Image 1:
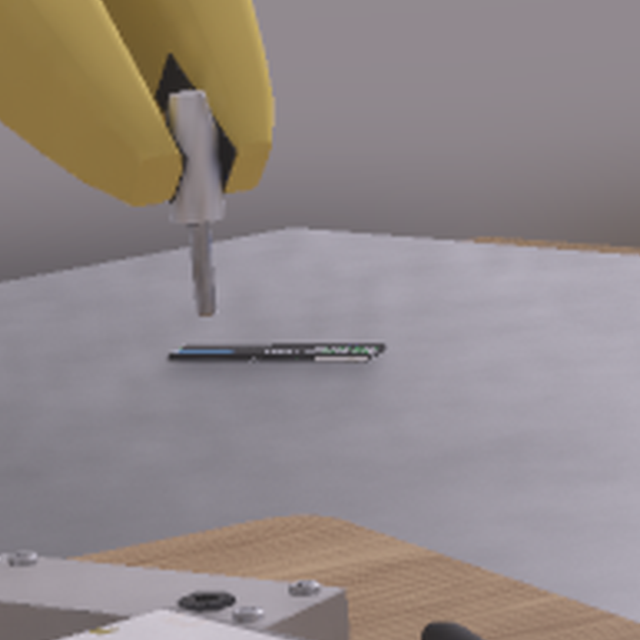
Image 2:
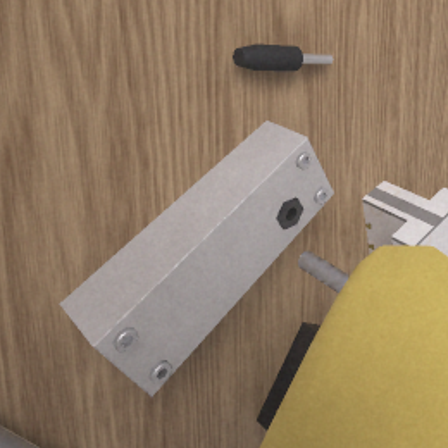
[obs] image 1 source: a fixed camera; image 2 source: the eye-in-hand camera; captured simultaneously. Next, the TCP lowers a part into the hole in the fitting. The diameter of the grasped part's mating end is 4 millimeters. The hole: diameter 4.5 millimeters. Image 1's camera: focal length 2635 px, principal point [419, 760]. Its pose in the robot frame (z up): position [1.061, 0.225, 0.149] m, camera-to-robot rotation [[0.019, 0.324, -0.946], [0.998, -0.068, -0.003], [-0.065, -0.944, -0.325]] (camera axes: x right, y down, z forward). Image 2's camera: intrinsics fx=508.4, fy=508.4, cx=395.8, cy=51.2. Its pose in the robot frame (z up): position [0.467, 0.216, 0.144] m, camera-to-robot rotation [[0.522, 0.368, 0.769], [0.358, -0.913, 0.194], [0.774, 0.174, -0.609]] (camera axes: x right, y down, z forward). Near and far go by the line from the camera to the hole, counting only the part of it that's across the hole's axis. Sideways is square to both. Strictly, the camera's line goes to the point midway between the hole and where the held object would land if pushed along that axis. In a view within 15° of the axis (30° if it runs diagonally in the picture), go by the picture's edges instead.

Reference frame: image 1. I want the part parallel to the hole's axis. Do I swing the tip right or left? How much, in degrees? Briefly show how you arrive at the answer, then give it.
Tip at [206, 315]
30 mm back along its center line: [192, 154]
If it were straight, that would be at [192, 154]
The difference has a component of 0.0 px left
At about 5.38 px/mm, that's 0.0 / 5.38 = 0.0 mm
Its tail end leans asin(0.0 / 30) = 0° that way
Final answer: 0°

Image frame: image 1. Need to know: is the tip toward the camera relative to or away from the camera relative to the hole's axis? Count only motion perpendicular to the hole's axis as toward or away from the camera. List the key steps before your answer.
Image 1: tip at [206, 315], hole at [206, 598]
Image 2: tip at [303, 258], hole at [291, 214]
Let g be the gap along the axis, d the offset away from image 1's camera, and s the offset to the right in image 1
s ≈ 4.9 mm
In image 1 it looks 53.1 mm out along the axis: 0.97 g + 0.26 d = 53.1
In image 2 it looks 7.1 mm out along the axis: 0.75 g - 0.64 d - 0.19 s = 7.1
Solving: g = 44.2 mm, d = 39.3 mm
Final answer: away
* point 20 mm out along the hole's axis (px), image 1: [196, 490]
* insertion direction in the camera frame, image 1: [0.07, 0.94, 0.32]
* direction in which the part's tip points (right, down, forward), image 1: [0.07, 0.94, 0.32]
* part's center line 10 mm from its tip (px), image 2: [335, 278]
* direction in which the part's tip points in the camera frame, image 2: [-0.77, -0.17, 0.61]
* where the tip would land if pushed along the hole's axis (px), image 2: [195, 189]
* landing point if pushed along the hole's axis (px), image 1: [227, 543]

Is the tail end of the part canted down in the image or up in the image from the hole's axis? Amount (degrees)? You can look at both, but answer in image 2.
0°
